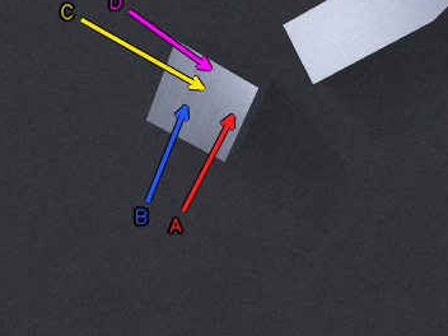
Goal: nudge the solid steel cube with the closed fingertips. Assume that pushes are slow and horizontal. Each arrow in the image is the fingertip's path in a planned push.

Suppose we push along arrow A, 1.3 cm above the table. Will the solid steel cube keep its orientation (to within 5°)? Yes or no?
No
